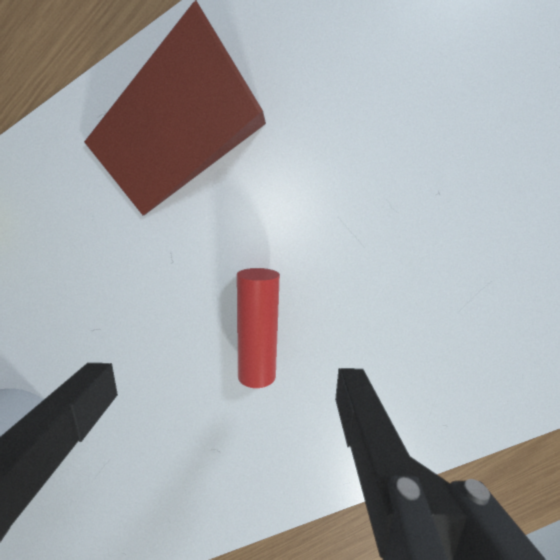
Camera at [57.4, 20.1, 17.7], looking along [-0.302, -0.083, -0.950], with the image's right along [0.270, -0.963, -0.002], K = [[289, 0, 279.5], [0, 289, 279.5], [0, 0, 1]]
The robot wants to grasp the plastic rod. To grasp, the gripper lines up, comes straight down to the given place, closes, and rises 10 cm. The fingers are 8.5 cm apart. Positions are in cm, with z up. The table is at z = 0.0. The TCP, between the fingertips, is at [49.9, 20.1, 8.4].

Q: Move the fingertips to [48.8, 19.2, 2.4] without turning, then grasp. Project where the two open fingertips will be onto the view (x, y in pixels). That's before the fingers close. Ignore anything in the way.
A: [183, 333] and [326, 336]

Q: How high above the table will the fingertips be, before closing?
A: 2.4 cm

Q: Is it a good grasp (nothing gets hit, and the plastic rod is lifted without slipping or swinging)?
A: No
